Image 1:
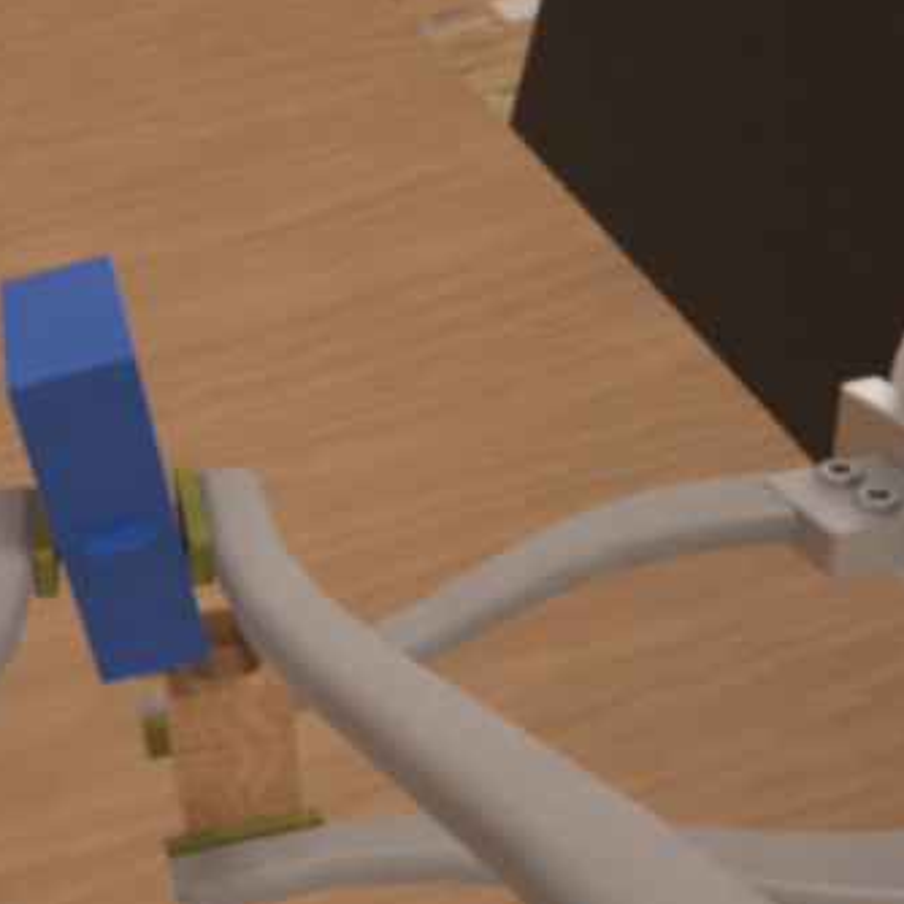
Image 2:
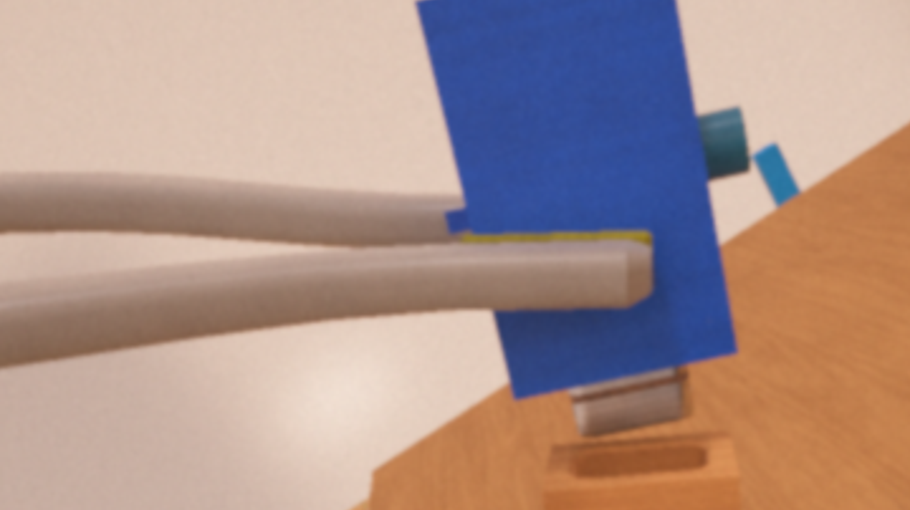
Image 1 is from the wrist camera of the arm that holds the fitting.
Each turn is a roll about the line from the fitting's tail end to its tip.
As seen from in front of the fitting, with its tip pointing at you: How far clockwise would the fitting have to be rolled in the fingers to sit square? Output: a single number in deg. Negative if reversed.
-4
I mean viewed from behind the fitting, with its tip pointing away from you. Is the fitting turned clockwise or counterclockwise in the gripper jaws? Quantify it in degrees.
counterclockwise, 4°
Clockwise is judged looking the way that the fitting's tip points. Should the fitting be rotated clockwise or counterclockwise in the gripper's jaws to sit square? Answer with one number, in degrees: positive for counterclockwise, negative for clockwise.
-4
